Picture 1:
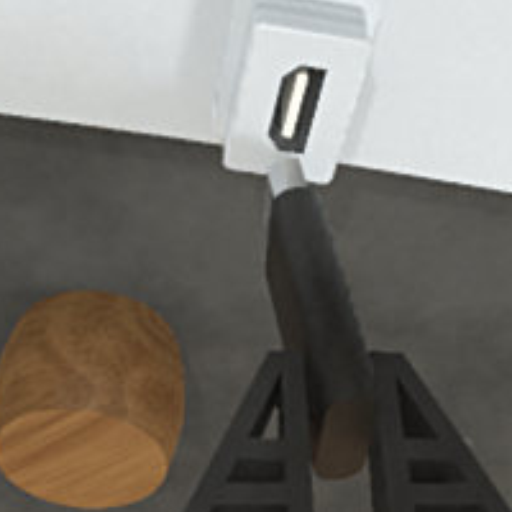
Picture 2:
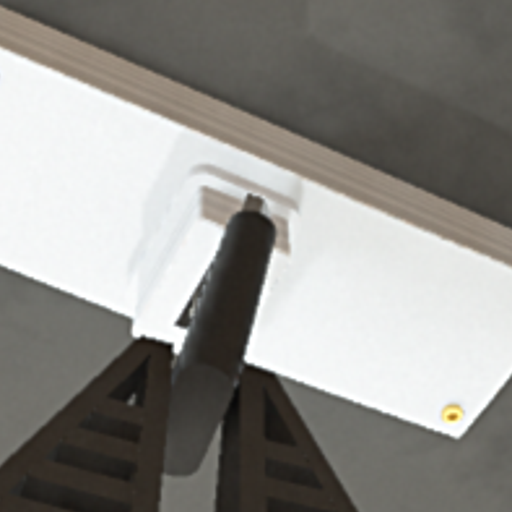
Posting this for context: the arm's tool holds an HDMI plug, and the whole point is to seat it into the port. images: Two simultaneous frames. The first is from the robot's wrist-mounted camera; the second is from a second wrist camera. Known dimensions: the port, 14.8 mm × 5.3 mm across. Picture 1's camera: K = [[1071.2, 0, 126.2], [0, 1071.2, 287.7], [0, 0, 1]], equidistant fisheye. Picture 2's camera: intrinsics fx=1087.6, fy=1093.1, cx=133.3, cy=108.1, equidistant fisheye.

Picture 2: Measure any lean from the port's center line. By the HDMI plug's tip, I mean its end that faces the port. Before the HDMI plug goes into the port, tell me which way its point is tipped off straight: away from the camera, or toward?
Away
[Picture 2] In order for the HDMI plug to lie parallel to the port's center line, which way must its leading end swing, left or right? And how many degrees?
left, 9°
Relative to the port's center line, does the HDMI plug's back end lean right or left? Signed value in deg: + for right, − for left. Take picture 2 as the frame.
-9
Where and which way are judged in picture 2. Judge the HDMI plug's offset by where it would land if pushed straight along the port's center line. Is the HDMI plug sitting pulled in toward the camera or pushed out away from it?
Pulled in toward the camera, 13 mm.
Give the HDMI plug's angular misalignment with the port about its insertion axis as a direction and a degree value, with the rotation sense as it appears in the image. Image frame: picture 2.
anticlockwise 8 deg
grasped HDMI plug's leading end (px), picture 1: (279, 192)
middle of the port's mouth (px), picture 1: (294, 109)
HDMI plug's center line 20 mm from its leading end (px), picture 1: (306, 290)
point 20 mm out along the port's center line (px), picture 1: (299, 203)
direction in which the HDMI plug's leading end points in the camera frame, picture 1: [-0.09, -0.73, 0.67]
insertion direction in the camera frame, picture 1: [0.09, -0.72, 0.69]
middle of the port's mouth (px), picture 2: (209, 298)
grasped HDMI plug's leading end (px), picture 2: (246, 234)
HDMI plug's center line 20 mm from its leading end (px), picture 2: (224, 307)
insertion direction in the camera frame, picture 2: [0.08, -0.46, 0.88]
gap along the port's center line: 2 mm
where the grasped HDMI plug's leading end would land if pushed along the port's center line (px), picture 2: (246, 228)
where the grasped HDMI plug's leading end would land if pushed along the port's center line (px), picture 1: (279, 185)
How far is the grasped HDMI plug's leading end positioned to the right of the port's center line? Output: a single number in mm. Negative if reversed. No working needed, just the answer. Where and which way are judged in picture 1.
-3
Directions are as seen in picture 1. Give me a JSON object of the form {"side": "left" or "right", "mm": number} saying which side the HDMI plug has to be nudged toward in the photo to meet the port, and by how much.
{"side": "right", "mm": 3}
